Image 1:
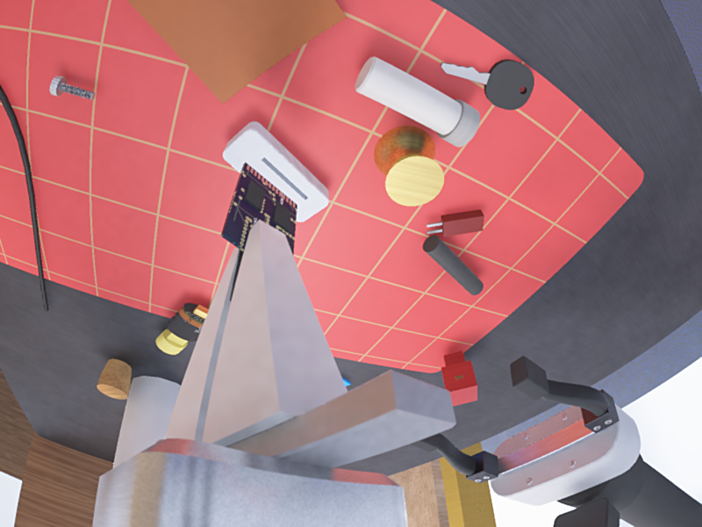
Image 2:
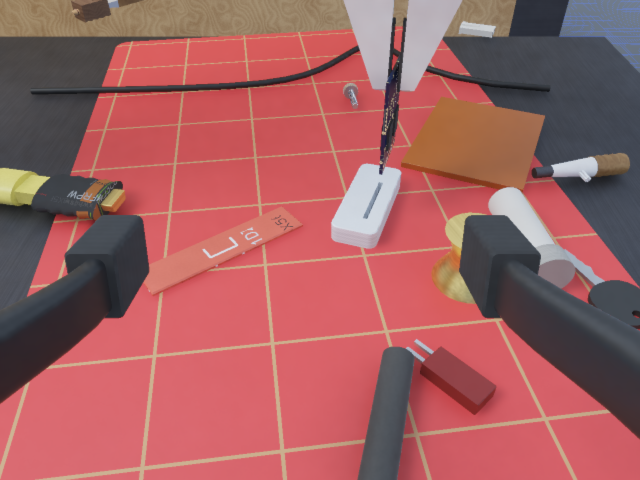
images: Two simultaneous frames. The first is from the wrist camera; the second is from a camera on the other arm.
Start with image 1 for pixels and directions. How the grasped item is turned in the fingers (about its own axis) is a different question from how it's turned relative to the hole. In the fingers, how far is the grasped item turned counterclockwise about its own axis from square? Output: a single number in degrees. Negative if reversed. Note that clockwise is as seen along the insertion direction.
-8

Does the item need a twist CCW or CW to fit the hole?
It needs a 2° twist CW.

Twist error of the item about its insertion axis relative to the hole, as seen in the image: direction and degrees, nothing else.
counterclockwise 2°

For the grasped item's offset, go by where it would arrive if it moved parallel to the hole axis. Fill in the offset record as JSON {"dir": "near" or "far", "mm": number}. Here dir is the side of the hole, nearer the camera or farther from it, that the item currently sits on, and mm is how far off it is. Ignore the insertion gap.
{"dir": "near", "mm": 8.2}

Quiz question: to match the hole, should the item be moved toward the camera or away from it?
Away from it
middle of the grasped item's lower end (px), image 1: (271,184)
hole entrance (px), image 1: (285,179)
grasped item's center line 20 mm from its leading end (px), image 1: (265,214)
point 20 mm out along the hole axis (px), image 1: (281,204)
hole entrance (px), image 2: (373,199)
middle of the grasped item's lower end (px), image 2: (387,157)
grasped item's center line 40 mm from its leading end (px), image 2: (394,76)
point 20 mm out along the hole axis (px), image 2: (375,164)
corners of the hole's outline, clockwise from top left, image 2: (378,182), (383,182), (367,219), (362,218)
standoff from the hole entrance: 0.0183 m
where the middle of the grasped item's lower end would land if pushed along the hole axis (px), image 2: (384,189)
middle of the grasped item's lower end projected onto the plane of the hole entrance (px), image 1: (275,162)
